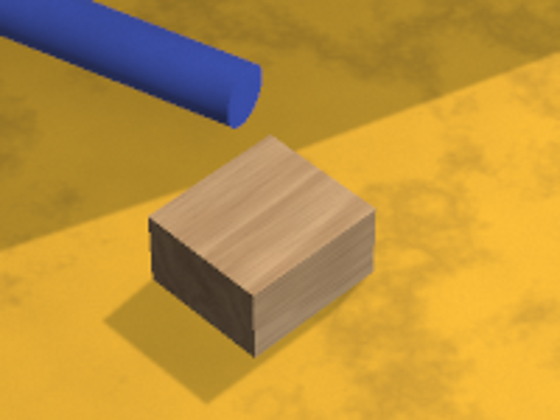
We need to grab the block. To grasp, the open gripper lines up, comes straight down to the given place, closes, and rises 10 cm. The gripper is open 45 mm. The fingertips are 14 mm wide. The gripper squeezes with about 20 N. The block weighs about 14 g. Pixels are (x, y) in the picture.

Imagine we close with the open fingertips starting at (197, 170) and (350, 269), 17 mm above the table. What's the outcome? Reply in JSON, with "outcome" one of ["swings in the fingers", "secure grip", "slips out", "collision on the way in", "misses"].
{"outcome": "secure grip"}
